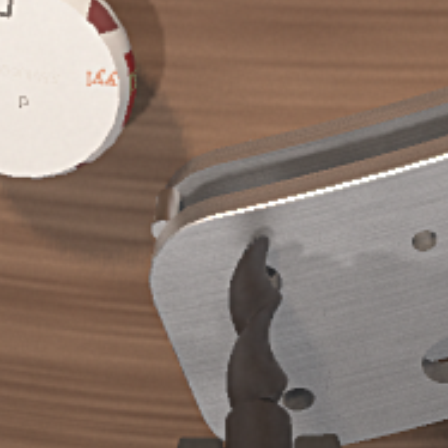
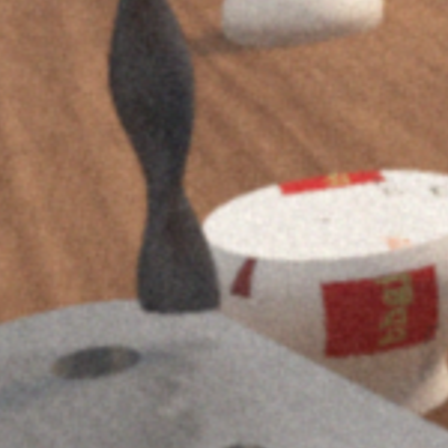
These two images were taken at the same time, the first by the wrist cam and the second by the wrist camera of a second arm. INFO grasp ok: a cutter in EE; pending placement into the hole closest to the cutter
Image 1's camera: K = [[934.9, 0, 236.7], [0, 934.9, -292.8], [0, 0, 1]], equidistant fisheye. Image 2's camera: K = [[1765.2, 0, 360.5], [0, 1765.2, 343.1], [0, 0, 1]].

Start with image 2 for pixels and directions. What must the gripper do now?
Move the cutter 1.0 cm left and 0.2 cm towards the camera. Then guide it straight in.
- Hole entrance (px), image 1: (256, 283)
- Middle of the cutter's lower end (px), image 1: (254, 253)
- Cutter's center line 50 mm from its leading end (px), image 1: (258, 423)
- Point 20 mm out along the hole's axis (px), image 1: (257, 343)
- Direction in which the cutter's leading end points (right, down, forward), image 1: [0.01, 0.02, 1.00]
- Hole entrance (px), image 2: (96, 362)
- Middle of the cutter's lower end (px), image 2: (180, 308)
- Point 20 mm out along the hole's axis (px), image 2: (68, 192)
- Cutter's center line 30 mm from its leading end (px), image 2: (147, 47)
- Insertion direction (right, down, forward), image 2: [0.10, 0.93, 0.36]
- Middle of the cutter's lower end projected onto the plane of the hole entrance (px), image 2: (185, 343)
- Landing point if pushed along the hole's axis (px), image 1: (254, 242)
